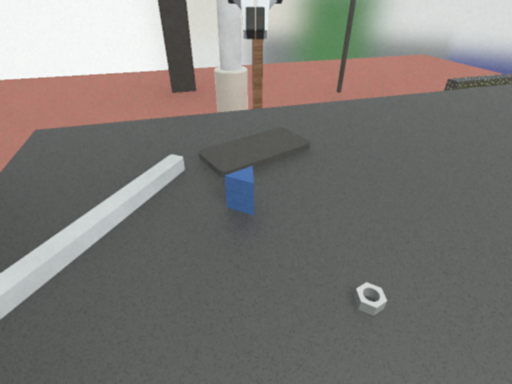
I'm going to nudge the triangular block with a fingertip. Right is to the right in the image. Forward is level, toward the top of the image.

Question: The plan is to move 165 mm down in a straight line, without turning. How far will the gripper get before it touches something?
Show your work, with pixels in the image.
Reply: Path of the gripper's tip: (255, 34) to (255, 185)
Height above the table: 164 mm to -1 mm
After 161 mm, a finger hits the table at (253, 182).
Answer: About 161 mm
